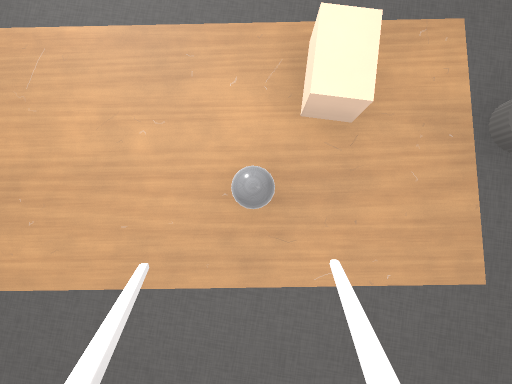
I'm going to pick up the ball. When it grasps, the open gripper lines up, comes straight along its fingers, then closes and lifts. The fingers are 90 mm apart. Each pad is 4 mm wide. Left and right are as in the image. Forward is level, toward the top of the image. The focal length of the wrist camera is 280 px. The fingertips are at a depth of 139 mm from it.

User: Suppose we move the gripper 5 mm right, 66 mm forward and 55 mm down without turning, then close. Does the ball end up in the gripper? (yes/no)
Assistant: no

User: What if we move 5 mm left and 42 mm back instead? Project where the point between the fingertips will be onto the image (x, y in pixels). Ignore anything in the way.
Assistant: (227, 353)

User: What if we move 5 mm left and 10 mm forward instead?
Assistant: (228, 243)

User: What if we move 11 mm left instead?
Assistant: (216, 263)

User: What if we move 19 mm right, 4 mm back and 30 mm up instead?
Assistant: (283, 288)

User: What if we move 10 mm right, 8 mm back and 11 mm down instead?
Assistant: (258, 275)

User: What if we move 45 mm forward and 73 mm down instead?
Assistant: (245, 188)

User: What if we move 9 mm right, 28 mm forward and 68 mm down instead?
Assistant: (257, 210)

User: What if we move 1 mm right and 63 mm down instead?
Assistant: (246, 248)
